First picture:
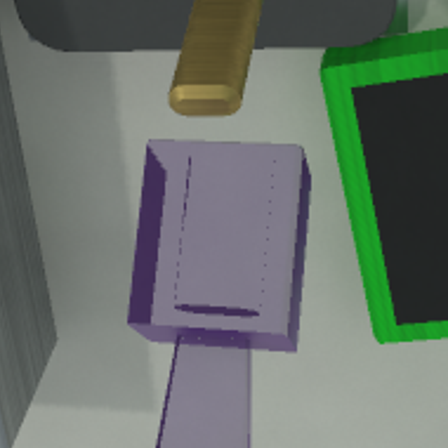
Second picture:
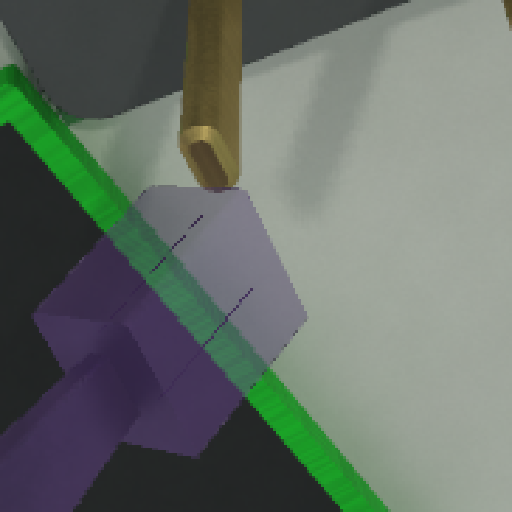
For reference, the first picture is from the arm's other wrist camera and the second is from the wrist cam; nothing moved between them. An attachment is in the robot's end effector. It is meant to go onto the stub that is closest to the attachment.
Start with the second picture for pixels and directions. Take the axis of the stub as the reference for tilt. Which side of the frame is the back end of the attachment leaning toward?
Left
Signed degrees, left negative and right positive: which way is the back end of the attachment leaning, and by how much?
-30°
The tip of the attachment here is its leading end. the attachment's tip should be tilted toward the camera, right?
no
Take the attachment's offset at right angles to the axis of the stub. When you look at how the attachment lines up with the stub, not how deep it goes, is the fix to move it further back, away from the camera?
No
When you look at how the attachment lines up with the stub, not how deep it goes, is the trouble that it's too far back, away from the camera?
Yes
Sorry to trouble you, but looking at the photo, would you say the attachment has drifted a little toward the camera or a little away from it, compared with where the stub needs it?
away
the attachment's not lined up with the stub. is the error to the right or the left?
to the right
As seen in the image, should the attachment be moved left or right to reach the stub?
Left
